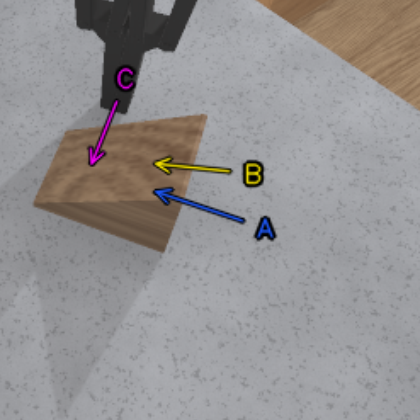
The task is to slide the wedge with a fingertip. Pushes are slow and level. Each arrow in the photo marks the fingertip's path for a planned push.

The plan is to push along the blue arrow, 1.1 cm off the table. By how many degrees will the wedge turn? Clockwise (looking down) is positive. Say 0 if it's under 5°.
0

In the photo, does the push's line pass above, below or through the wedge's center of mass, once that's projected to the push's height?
Through it

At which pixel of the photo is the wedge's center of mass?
(134, 177)

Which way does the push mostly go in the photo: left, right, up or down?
left

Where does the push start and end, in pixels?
From (242, 220) to (156, 191)
